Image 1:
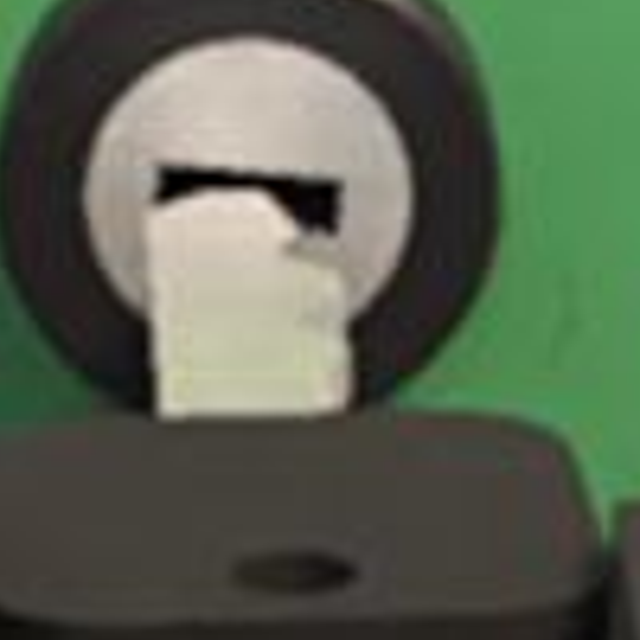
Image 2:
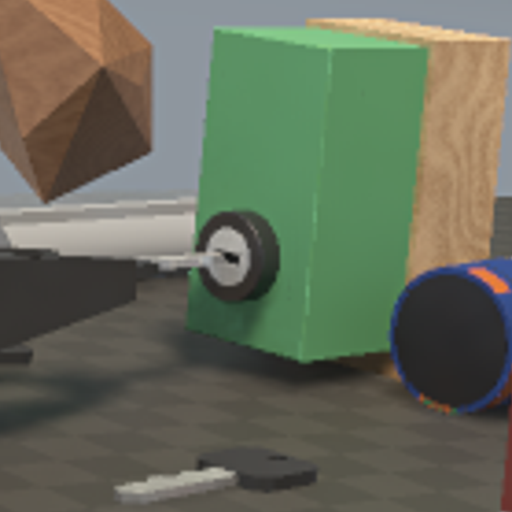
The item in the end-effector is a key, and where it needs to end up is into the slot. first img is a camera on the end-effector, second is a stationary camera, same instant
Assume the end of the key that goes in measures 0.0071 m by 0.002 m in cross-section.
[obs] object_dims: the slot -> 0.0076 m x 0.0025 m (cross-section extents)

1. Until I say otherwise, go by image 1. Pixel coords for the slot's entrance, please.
(248,198)
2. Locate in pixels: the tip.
(233,215)
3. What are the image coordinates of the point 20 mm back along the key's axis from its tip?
(255,362)
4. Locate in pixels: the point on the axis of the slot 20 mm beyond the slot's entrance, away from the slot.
(247,349)
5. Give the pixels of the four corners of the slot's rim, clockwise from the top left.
(157,160), (344,178), (338,236), (152,218)
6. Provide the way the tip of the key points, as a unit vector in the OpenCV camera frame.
[-0.07, -0.32, 0.94]
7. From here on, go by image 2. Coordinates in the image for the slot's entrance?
(227,257)
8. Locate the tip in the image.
(221,258)
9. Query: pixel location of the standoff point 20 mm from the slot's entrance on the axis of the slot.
(168,262)
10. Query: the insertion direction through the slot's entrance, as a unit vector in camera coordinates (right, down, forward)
[0.66, 0.02, 0.75]
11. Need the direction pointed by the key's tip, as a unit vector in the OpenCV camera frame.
[0.63, 0.03, 0.78]
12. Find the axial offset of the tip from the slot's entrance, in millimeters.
1.5
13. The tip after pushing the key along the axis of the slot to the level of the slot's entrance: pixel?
(225,257)
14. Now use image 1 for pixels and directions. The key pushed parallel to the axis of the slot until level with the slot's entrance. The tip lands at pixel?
(233,204)
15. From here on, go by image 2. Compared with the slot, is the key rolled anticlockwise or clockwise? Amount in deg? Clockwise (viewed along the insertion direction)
6° anticlockwise
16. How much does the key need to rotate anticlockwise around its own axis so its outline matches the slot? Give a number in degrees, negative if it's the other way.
-6
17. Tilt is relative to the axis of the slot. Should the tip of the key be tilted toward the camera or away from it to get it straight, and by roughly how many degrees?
Toward the camera, 3°
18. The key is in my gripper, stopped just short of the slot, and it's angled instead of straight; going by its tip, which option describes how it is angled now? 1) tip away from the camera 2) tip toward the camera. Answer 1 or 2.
1
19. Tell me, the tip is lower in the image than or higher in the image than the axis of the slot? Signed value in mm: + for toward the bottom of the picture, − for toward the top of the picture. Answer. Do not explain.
0.2
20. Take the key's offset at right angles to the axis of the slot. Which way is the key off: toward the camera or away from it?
Away from the camera, 0.6 mm.
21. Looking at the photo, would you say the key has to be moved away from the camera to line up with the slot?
No
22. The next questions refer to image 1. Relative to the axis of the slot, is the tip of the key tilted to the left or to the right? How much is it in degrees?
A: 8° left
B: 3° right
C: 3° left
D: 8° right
C
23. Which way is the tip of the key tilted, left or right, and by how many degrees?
Left, 3 degrees
